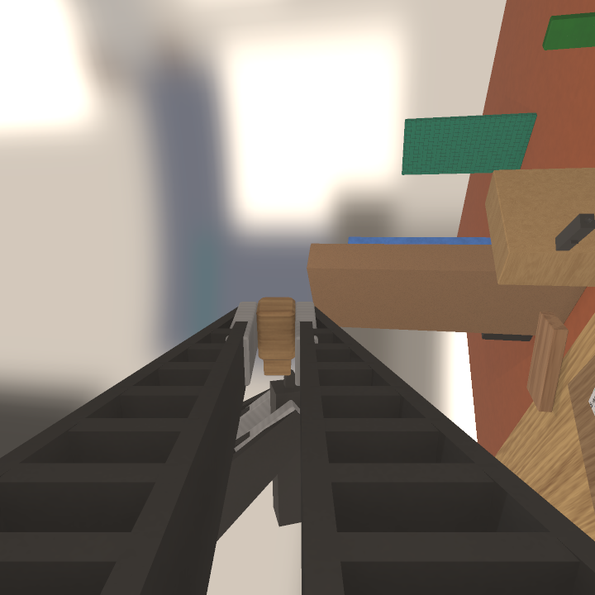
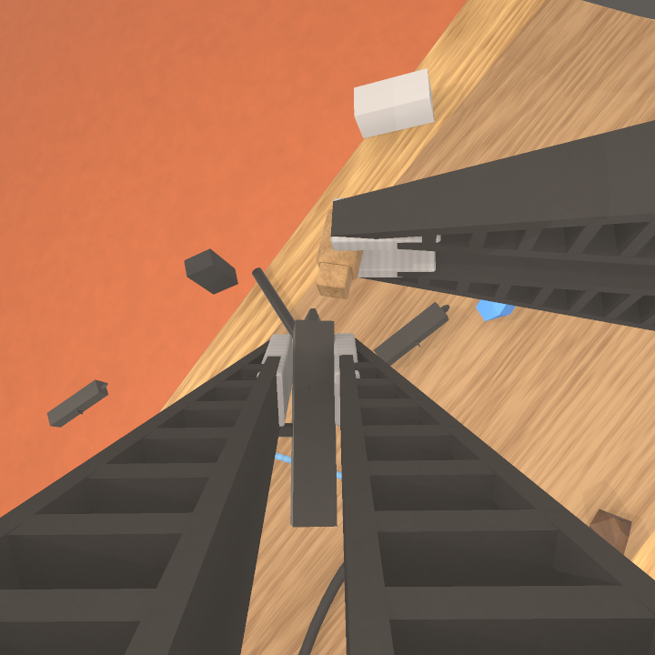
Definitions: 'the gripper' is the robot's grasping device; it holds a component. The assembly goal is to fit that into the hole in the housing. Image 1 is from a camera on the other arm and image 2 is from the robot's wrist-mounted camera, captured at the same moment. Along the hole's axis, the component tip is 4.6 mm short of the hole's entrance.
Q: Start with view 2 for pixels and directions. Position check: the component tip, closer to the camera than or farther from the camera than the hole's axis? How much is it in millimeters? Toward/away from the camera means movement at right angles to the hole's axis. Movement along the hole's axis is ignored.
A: Farther, 5.0 mm
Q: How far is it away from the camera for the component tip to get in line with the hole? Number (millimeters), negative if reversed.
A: -5.0
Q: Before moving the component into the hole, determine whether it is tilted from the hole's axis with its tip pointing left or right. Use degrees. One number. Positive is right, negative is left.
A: -12.6
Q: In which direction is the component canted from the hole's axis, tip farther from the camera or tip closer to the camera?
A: Farther
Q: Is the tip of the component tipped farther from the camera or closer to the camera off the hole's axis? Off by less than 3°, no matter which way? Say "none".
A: none
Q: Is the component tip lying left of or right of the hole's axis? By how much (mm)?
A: Left, 4.2 mm
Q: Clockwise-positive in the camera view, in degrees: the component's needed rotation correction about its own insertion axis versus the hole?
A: -14.5°
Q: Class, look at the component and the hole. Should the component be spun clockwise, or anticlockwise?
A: anticlockwise
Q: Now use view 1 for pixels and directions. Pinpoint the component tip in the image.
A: (290, 370)
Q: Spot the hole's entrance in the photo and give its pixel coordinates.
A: (277, 368)
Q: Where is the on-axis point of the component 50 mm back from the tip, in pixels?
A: (291, 494)
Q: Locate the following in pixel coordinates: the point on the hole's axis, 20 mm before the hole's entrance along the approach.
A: (279, 415)
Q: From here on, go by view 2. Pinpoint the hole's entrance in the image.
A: (331, 292)
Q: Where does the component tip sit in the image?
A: (312, 309)
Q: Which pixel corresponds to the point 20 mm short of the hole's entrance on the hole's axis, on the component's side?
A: (316, 359)
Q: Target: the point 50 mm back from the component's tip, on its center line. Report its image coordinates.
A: (312, 490)
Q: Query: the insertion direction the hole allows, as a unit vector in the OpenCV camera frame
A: [0.21, -0.93, 0.30]
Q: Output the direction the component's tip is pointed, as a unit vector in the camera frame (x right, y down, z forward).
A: [-0.01, -0.95, 0.32]
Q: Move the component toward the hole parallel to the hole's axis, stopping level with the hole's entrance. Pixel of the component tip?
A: (316, 294)
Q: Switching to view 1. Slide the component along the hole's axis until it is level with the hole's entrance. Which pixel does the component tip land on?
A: (289, 359)
